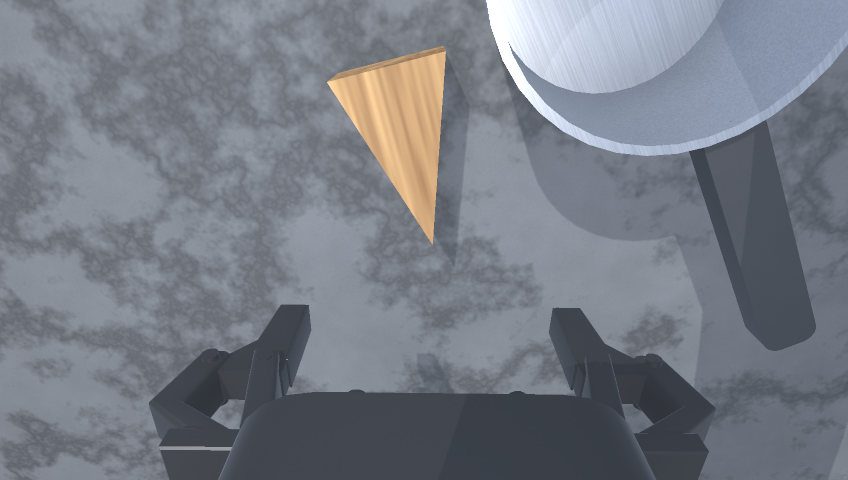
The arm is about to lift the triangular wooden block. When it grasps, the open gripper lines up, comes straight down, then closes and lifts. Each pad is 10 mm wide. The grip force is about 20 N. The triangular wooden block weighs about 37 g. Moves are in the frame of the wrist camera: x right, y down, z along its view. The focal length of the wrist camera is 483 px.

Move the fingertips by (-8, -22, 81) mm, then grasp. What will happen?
The fingers miss it, and close on air.

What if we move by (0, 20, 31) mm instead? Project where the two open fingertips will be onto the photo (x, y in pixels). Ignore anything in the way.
(328, 353) and (530, 356)

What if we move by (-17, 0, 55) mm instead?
(301, 298) and (482, 300)

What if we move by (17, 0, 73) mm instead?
(378, 293) and (545, 295)

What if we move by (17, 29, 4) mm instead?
(361, 398) and (595, 401)

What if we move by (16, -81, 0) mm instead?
(358, 79) and (598, 83)

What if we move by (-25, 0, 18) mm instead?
(254, 310) and (471, 312)

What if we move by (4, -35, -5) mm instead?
(318, 214) and (566, 217)

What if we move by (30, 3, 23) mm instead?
(401, 316) and (611, 319)
